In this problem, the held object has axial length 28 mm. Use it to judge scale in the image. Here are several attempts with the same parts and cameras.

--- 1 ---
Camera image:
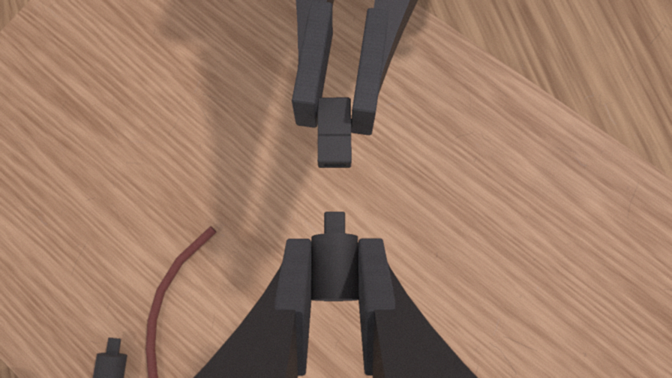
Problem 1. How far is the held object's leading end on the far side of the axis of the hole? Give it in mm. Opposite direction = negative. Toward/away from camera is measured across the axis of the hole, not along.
0.0

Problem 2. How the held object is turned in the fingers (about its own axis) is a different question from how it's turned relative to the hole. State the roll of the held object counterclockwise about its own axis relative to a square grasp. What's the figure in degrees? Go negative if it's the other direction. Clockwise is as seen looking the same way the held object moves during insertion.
0

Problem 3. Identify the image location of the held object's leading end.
[334, 212]

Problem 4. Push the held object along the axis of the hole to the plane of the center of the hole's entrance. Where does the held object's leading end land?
[334, 165]

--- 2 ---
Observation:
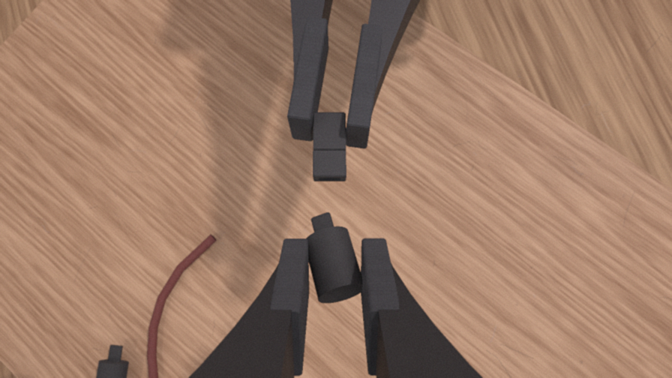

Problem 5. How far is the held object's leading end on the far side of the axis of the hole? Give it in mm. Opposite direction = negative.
0.6

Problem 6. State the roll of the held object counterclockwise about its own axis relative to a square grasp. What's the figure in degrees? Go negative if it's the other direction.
14

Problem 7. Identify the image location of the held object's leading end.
[320, 216]

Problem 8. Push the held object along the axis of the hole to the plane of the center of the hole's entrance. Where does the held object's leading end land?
[320, 179]
